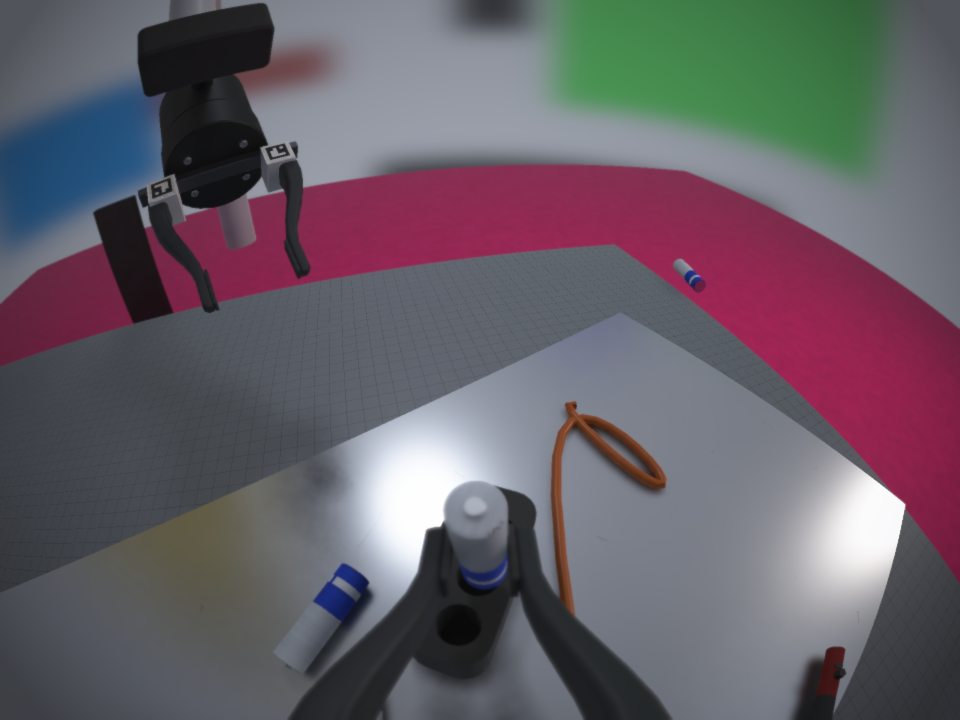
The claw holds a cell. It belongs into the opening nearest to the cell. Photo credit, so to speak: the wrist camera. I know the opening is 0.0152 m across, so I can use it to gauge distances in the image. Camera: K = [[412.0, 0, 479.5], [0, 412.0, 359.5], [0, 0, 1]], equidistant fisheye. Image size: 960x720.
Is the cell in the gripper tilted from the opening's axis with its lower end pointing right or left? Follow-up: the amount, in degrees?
3° right
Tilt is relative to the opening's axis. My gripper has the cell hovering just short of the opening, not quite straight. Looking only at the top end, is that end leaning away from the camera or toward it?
Toward the camera.
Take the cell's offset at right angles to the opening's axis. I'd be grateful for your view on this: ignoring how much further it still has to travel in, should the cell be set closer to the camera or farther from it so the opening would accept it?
farther
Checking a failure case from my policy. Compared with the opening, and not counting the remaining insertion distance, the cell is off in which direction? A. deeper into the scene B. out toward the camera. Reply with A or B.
B
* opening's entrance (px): [478, 576]
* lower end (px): [484, 568]
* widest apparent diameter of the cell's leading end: 44 px
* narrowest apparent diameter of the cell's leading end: 41 px
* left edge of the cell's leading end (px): [462, 568]
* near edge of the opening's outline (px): [478, 596]
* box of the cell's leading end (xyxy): [462, 548, 506, 589]
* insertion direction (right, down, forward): [0.00, 0.79, 0.61]
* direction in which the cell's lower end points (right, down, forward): [0.05, 0.70, 0.71]
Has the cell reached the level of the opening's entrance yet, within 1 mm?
no
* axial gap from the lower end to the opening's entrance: 10.6 mm
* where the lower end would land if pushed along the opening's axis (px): [484, 580]
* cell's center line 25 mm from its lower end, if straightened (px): [485, 533]
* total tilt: 9°
